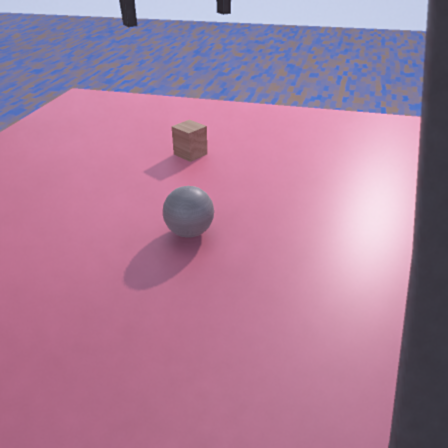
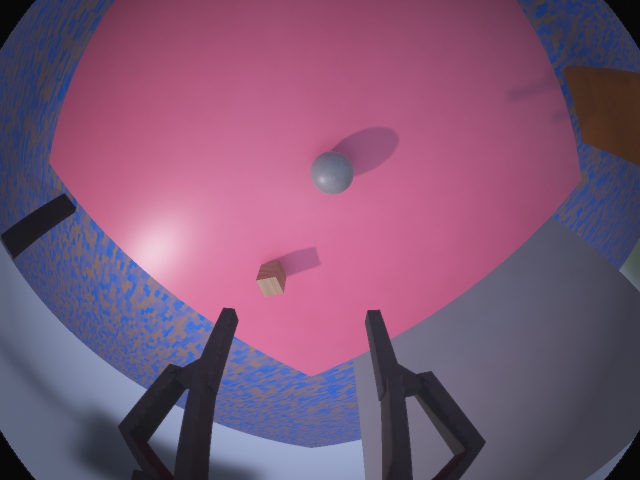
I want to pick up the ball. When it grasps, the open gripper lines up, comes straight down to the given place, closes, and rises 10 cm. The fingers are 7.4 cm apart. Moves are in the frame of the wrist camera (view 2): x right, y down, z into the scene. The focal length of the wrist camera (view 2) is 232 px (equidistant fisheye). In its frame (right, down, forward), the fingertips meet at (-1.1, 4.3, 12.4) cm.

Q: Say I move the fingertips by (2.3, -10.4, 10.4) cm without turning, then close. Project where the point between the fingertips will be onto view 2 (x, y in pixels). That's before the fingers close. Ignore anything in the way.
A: (332, 179)

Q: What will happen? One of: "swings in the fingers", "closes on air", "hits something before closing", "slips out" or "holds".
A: holds

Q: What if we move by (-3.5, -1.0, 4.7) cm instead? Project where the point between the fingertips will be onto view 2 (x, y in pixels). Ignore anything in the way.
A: (259, 283)

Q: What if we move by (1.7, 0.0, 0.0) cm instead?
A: (330, 317)
